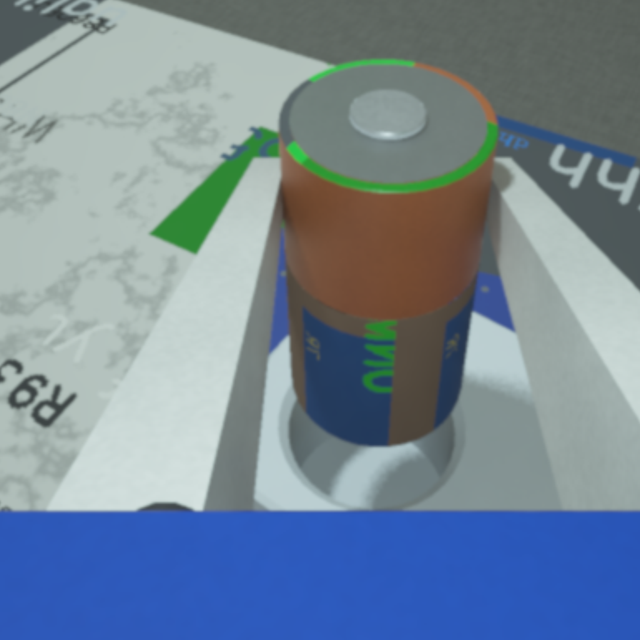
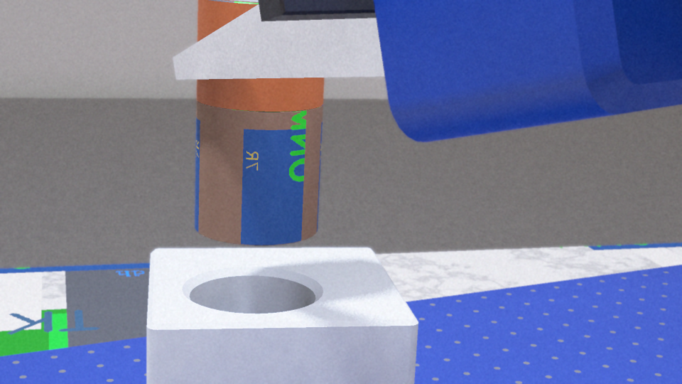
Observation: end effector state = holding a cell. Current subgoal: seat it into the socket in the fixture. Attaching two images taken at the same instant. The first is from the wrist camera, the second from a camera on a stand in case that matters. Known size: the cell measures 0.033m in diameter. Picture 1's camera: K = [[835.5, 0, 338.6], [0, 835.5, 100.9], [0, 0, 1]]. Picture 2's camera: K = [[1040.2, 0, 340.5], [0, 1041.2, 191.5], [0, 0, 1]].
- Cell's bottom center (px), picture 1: (376, 370)
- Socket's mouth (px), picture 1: (371, 421)
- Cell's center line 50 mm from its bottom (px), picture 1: (385, 173)
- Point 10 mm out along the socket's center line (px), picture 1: (372, 391)
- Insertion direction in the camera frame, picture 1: [0.00, 0.81, 0.58]
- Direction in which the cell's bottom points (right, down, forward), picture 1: [0.00, 0.81, 0.58]
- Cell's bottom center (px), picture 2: (256, 228)
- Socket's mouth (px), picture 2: (253, 288)
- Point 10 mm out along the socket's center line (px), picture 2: (254, 253)
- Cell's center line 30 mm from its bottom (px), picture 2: (259, 118)
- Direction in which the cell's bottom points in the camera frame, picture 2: [-0.05, 0.97, 0.24]
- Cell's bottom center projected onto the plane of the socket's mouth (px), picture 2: (254, 288)
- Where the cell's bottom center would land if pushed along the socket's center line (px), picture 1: (374, 421)
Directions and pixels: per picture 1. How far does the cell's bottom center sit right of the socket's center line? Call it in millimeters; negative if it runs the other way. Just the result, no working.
0.5
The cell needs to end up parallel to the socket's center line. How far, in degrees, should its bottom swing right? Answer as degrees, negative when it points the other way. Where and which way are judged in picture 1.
0
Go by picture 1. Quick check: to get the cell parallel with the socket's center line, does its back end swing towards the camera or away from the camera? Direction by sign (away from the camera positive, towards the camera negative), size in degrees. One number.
0
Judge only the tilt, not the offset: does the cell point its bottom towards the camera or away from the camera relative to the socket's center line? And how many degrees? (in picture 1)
0°
